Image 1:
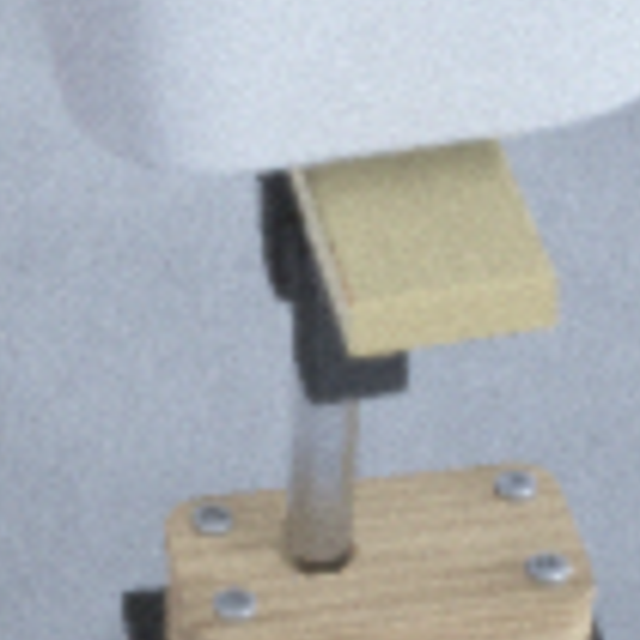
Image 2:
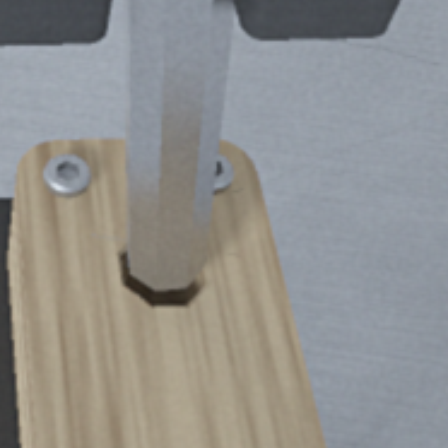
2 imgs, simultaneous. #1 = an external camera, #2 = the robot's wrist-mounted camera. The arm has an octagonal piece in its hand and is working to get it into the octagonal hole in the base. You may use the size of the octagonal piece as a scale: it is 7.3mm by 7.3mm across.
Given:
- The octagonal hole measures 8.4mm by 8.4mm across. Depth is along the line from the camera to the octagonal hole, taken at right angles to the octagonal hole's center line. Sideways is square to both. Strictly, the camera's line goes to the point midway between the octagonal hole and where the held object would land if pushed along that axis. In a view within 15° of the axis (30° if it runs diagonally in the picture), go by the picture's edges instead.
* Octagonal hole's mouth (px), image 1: (316, 549)
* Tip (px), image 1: (317, 537)
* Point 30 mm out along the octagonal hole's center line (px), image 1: (321, 345)
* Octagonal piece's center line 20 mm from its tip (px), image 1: (323, 421)
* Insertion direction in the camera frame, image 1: [0.02, 0.74, 0.68]
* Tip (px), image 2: (165, 257)
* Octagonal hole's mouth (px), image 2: (164, 267)
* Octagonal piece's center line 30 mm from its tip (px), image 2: (175, 54)
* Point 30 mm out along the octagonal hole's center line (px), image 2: (233, 71)
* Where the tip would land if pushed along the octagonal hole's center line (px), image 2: (161, 267)
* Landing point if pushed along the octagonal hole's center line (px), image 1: (317, 550)
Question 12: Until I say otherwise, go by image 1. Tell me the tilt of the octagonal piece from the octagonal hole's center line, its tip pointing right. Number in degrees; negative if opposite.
-1
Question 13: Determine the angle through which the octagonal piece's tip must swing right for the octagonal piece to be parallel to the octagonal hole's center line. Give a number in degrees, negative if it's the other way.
1
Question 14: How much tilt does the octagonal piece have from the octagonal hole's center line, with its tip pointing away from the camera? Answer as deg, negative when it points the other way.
9
